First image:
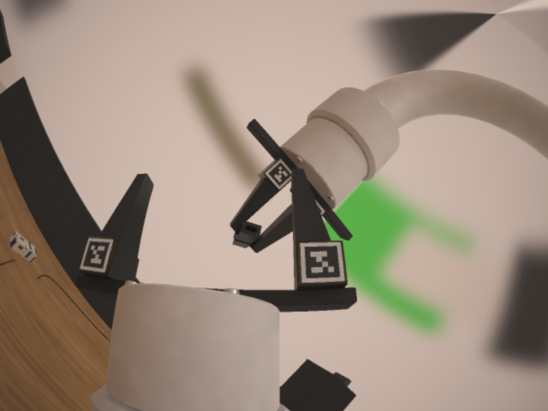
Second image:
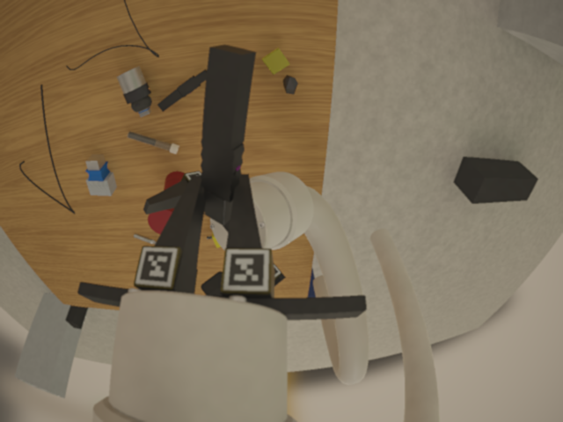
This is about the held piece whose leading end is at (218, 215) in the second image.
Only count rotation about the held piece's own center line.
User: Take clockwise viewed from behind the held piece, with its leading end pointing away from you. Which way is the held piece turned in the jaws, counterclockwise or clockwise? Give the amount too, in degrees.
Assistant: 28 degrees clockwise
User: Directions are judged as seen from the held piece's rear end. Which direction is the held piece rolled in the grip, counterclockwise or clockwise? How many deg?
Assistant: 28 degrees clockwise
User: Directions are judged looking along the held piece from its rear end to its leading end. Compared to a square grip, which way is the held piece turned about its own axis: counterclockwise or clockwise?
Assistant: Clockwise
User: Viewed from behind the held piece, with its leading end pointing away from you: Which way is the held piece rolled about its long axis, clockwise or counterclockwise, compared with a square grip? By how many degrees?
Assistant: 28 degrees clockwise
